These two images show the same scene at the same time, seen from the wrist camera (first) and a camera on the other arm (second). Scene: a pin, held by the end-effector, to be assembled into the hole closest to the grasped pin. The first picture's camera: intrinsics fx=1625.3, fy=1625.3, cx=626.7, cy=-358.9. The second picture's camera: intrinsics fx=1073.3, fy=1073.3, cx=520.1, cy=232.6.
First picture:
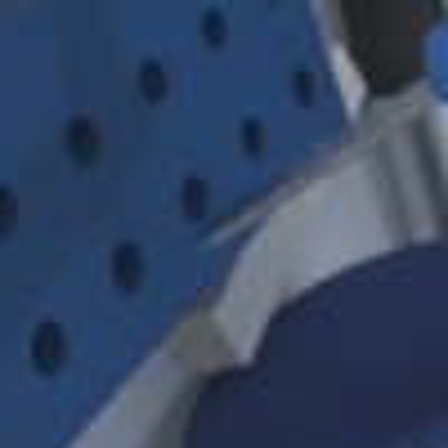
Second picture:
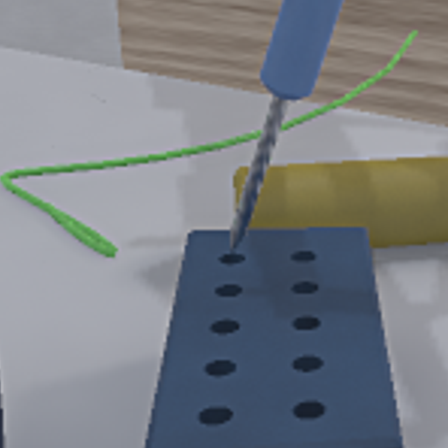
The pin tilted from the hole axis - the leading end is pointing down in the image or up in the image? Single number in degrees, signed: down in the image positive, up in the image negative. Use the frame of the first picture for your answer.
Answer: +19
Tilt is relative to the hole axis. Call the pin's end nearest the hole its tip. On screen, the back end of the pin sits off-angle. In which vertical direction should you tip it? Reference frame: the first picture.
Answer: Down
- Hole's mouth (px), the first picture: (128, 267)
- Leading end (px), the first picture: (188, 249)
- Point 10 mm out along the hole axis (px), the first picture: (197, 254)
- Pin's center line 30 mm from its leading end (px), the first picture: (380, 123)
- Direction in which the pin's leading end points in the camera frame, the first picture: [-0.80, 0.56, 0.21]
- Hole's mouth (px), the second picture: (228, 290)
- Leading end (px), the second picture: (231, 251)
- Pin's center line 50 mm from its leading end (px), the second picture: (298, 46)
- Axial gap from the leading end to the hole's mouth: 9.5 mm
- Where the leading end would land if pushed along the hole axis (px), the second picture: (233, 289)
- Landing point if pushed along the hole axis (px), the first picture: (122, 261)
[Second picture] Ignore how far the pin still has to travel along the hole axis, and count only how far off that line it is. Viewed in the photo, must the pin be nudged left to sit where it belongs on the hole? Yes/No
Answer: Yes
